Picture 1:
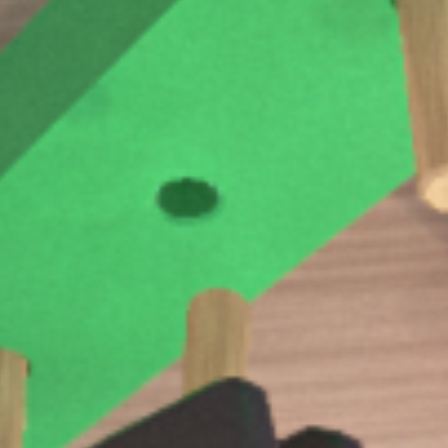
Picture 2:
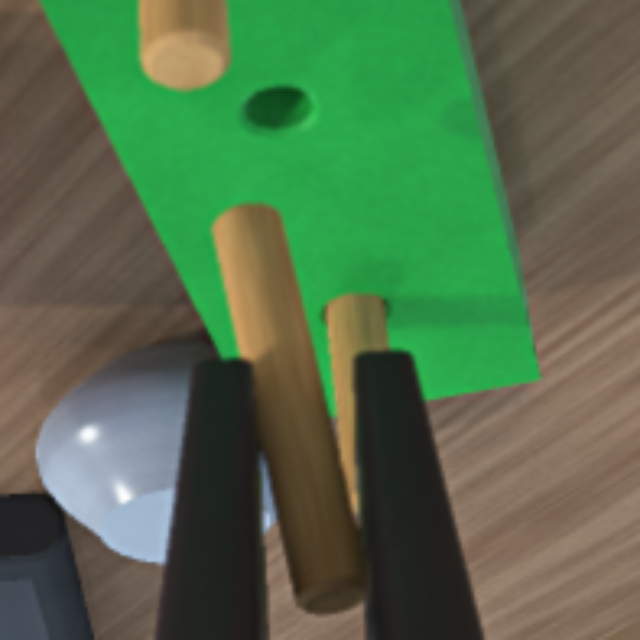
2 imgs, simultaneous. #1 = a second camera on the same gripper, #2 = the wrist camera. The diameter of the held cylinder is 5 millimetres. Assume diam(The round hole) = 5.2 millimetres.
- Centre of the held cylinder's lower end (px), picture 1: (219, 305)
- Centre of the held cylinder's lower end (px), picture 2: (246, 219)
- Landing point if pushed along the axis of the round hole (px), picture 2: (238, 119)
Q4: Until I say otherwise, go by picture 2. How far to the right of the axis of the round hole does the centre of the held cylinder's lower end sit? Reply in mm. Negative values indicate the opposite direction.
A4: -3.0
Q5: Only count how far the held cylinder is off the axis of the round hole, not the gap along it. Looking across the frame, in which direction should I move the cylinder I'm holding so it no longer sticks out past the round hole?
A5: To the right.
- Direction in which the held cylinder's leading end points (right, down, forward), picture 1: [0.05, -0.75, 0.66]
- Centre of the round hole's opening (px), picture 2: (279, 112)
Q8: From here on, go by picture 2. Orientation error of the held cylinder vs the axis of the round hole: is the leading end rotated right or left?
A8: Left
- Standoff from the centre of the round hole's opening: 8.9 mm
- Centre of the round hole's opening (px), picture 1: (187, 202)
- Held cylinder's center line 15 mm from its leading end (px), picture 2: (289, 402)
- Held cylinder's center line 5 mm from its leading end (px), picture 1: (216, 354)
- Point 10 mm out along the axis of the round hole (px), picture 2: (289, 225)
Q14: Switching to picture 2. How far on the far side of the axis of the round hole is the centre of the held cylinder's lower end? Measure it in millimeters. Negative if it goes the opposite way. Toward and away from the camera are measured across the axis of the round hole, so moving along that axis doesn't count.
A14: 0.4
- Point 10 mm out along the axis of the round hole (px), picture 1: (189, 303)
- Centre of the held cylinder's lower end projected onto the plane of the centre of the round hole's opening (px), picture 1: (216, 216)
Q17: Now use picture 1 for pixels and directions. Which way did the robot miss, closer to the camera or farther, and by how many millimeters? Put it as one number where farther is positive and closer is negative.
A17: +1.9 mm
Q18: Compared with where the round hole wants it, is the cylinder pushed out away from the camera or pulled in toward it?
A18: Pushed out
